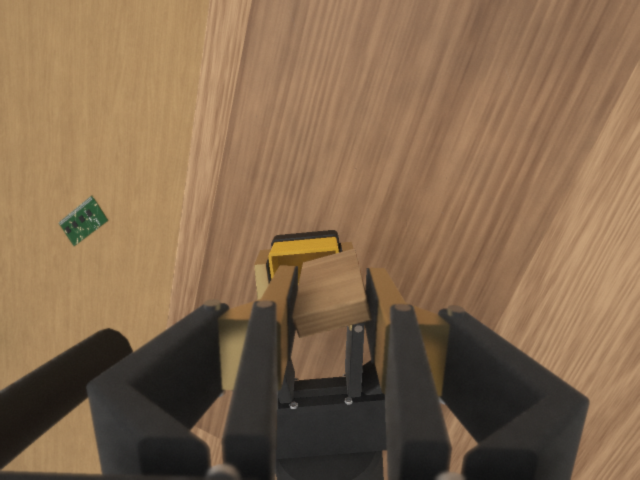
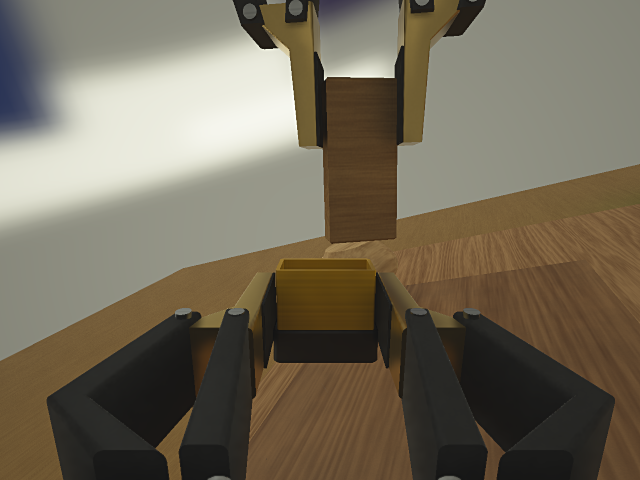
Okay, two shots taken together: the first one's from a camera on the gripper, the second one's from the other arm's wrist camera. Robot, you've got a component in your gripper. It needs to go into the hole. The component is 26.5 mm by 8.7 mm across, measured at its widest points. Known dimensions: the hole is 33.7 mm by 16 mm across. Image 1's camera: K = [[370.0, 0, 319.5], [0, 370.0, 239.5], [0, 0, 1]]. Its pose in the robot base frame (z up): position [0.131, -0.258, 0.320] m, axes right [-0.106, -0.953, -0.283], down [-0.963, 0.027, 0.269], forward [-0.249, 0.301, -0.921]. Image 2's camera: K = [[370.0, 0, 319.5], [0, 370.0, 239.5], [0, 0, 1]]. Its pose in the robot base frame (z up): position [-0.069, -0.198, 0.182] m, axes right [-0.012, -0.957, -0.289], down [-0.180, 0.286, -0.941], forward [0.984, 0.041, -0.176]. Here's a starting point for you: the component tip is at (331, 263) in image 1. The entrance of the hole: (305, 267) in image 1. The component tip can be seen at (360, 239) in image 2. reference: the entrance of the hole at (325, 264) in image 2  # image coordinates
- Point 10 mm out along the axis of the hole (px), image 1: (304, 274)
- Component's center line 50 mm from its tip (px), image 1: (331, 307)
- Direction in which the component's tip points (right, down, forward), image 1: [0.03, -0.27, 0.96]
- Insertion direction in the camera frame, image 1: [0.00, -0.25, 0.97]
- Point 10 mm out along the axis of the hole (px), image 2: (325, 238)
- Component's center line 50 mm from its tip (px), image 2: (359, 106)
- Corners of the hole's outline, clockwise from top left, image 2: (283, 259), (366, 259), (371, 269), (279, 269)
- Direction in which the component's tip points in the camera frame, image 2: [0.03, 0.98, 0.19]
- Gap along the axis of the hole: 8.8 mm
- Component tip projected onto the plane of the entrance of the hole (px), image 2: (360, 261)
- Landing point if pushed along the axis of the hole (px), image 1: (330, 257)

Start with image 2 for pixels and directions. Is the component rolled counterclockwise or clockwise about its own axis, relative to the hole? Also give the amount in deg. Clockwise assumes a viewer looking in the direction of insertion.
Counterclockwise, 11 degrees

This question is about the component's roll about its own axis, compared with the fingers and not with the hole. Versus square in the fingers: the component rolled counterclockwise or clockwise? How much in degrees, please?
Counterclockwise, 18 degrees

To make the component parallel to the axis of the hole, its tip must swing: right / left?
Left

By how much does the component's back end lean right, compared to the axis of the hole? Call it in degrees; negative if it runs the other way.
-2

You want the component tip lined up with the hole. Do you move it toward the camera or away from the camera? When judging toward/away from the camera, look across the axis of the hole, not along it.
Toward

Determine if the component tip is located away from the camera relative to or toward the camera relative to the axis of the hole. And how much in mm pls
Away, 5.1 mm

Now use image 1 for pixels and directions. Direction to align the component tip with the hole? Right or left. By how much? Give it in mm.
Left, 13.4 mm

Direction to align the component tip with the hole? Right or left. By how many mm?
Left, 13.4 mm
